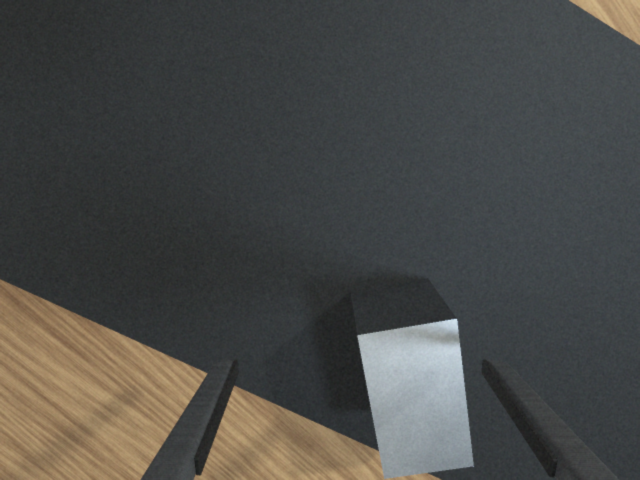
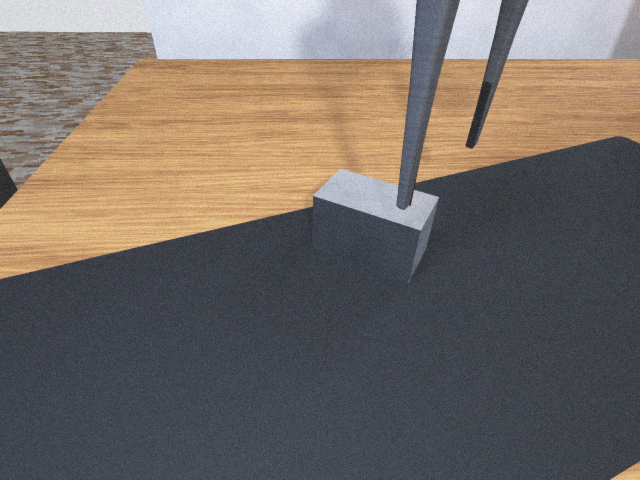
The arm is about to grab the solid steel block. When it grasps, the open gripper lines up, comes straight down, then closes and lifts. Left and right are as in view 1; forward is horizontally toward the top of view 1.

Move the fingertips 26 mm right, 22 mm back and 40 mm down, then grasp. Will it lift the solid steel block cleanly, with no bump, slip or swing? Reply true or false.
true

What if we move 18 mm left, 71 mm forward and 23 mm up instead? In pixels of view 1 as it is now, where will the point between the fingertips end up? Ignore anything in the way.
(290, 128)

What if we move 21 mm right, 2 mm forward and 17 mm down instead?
(414, 333)

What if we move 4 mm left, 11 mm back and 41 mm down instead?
(340, 333)

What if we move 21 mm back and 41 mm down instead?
(350, 354)
